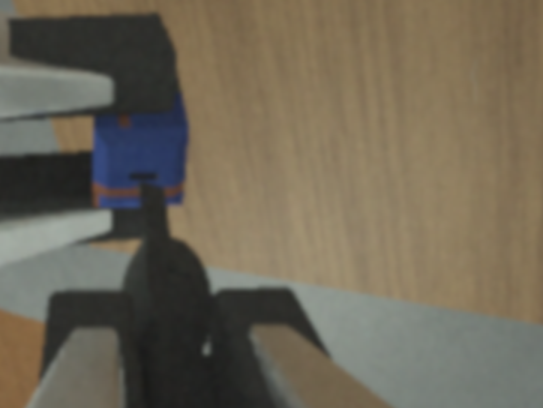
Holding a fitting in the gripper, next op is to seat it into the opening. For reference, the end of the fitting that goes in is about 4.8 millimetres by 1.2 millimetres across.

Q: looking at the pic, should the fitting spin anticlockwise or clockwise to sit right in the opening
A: anticlockwise

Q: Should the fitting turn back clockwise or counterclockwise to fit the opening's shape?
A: counterclockwise

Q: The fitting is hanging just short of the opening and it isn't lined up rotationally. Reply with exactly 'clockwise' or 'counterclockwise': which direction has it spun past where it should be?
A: clockwise

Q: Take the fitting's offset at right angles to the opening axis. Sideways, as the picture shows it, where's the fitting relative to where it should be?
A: Too far right

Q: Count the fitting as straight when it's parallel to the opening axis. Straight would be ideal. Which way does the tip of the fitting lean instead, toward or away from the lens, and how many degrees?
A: Toward the lens, 4°

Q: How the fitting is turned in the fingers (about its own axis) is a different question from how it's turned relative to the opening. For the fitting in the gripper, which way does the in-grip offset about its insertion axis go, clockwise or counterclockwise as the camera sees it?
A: clockwise

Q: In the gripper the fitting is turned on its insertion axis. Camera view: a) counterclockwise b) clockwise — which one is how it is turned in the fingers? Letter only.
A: b
